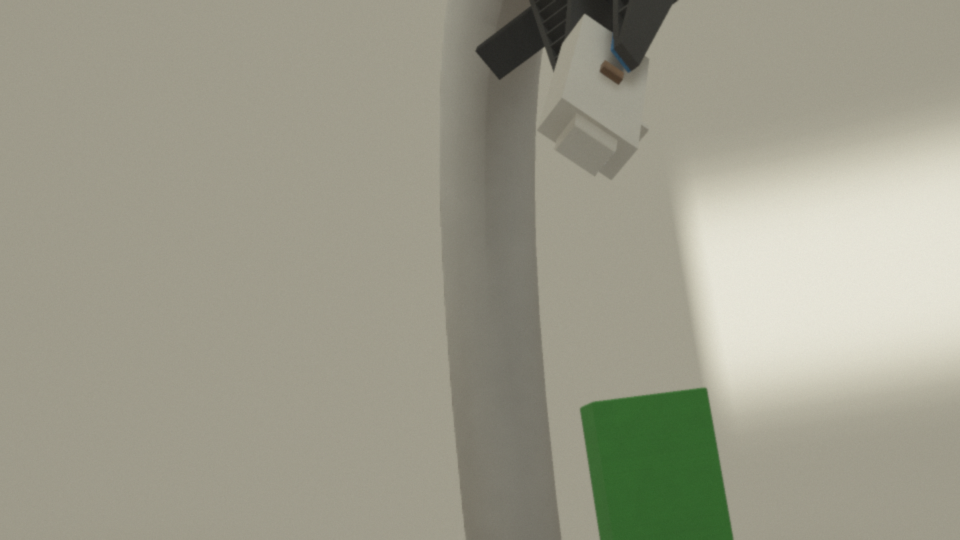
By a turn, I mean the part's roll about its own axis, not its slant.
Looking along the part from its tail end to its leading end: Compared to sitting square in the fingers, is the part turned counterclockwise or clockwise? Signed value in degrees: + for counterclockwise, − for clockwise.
-17
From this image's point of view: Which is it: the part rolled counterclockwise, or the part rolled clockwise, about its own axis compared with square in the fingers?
counterclockwise
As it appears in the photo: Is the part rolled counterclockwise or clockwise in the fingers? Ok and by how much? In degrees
counterclockwise, 17°
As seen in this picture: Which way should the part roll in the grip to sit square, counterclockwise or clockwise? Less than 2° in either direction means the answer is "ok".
clockwise
